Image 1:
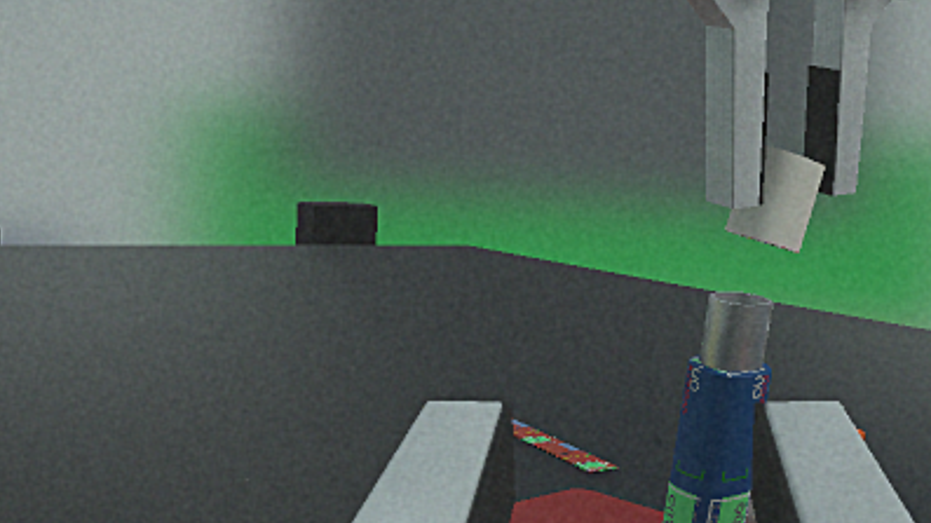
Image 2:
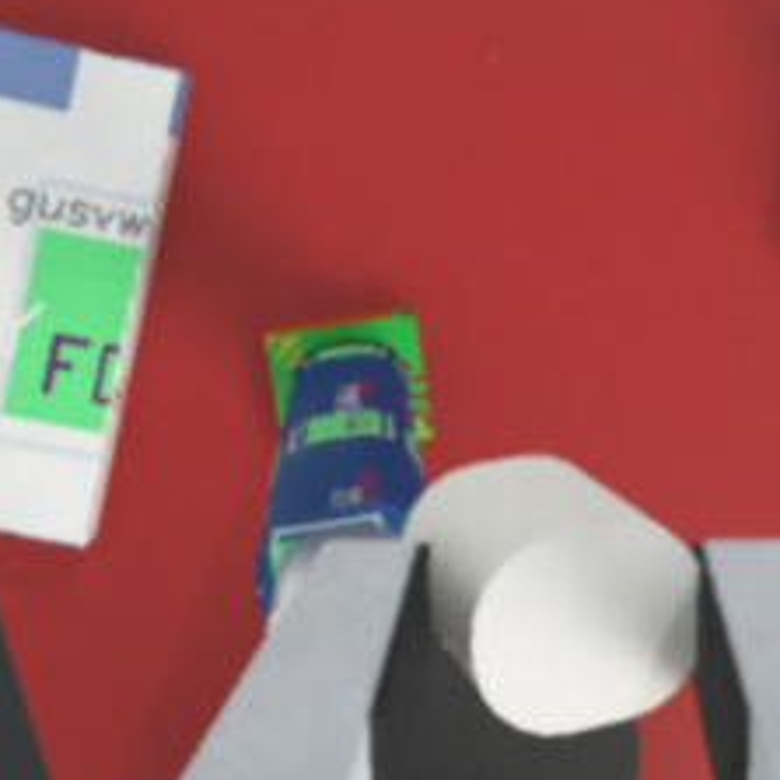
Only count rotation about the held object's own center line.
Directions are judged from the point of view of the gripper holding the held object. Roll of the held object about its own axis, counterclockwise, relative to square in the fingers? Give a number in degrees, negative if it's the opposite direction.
+4

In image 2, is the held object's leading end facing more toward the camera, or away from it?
away
